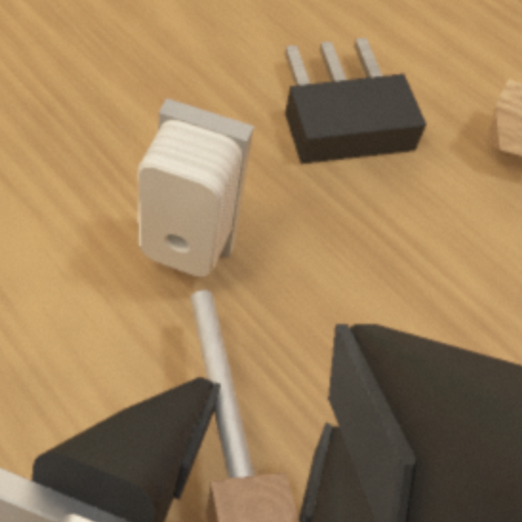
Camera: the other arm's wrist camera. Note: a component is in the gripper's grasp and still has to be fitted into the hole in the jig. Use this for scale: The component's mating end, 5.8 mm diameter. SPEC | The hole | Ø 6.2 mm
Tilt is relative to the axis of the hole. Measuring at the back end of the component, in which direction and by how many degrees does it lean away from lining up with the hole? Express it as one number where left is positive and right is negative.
-29.2°
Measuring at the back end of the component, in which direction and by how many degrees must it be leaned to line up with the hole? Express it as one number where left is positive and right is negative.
+29.2°
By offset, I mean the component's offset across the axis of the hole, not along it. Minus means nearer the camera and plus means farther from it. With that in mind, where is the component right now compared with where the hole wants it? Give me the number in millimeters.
+3.6 mm
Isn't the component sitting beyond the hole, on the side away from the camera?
Yes
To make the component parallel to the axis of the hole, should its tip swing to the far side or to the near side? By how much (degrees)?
Near side, 14.1°
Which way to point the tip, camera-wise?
Toward the camera.
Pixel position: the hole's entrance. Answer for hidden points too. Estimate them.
x=176, y=243
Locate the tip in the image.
x=201, y=296
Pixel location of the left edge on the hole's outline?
x=166, y=238
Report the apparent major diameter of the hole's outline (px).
24 px
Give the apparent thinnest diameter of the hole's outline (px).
12 px
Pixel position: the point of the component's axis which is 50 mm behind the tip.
x=243, y=485
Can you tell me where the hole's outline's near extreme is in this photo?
x=179, y=237
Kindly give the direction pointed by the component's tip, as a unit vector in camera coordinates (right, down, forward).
[-0.12, -0.73, 0.67]
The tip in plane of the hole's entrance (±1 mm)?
No
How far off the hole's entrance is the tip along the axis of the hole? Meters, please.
0.0089 m
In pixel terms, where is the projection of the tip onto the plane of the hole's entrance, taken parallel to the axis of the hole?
x=213, y=268
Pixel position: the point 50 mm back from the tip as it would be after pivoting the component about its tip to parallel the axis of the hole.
x=119, y=477
